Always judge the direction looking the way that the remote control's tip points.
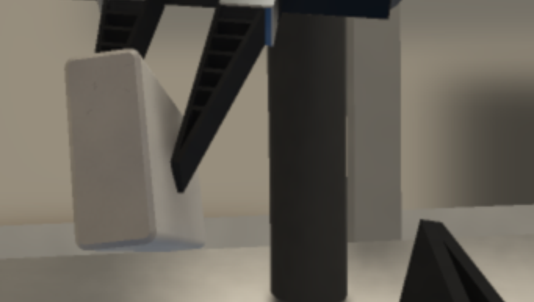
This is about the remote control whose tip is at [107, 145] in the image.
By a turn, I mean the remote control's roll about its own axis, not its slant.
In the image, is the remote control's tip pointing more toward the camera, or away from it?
Toward

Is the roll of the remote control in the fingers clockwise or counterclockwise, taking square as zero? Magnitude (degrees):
Clockwise, 14°

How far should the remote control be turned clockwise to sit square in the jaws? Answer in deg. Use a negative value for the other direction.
-14
